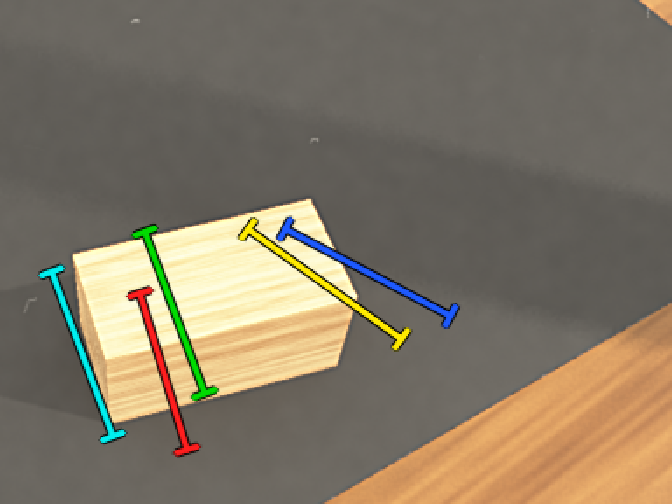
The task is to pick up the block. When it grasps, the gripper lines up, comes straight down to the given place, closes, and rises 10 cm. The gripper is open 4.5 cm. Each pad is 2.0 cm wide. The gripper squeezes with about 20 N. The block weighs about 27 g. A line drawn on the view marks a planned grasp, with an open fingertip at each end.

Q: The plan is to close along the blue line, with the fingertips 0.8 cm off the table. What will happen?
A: It slips out as the fingers close.
